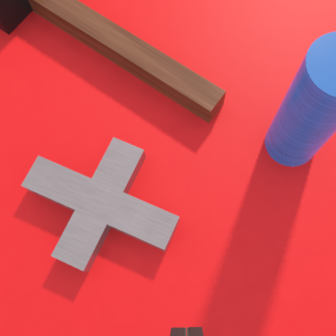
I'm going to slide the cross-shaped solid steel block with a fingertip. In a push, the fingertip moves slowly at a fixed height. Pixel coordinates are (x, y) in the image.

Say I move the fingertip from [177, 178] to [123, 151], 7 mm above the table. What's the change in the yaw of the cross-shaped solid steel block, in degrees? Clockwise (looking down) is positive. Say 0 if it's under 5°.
-21
